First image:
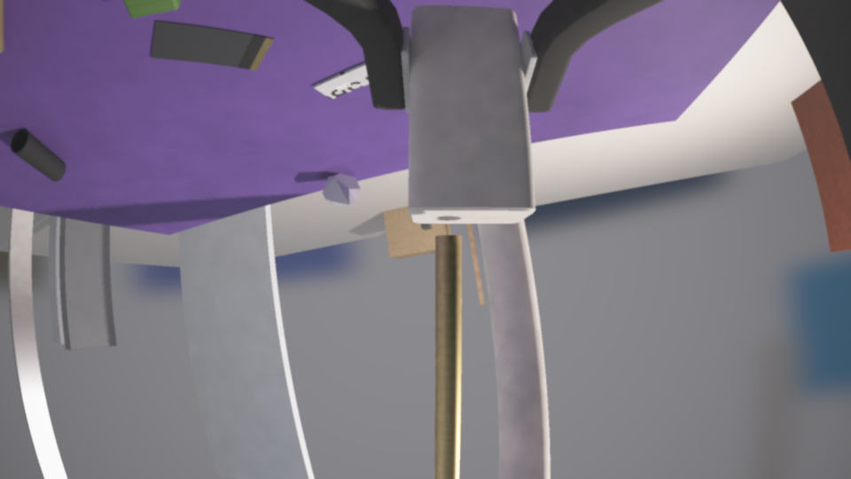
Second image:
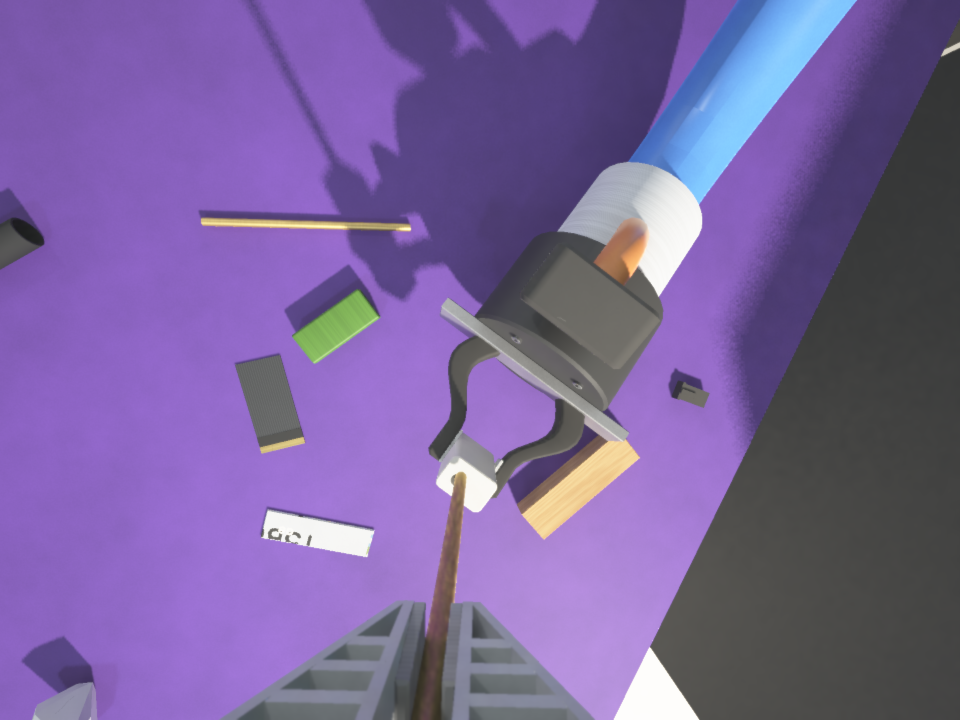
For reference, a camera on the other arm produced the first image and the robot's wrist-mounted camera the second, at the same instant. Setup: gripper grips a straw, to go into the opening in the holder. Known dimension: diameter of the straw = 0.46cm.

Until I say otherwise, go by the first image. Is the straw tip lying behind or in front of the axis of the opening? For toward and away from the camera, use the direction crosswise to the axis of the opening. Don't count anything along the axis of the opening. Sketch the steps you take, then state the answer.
The first image: tip at (448, 236), opening at (447, 218)
The second image: tip at (460, 477), opening at (456, 480)
Let g be the gap along the axis, d the offset away from the first image's camera, and s the offset to the right in the first image
s ≈ 0.1 mm
In the first image it looks 3.2 mm out along the axis: 0.99 g + 0.16 d = 3.2
In the second image it looks -1.4 mm out along the axis: 0.32 g + 0.86 d + 0.39 s = -1.4
Solving: g = 3.7 mm, d = -3.1 mm
Final answer: In front
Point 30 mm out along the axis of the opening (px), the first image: (447, 380)
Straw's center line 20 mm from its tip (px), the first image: (448, 350)
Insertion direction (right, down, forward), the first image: [0.00, -0.99, 0.11]
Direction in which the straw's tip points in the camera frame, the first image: [0.00, -0.99, 0.11]
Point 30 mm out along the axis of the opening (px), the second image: (451, 510)
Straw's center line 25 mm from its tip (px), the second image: (457, 501)
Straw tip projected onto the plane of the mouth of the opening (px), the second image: (461, 474)
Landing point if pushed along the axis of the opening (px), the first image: (448, 215)
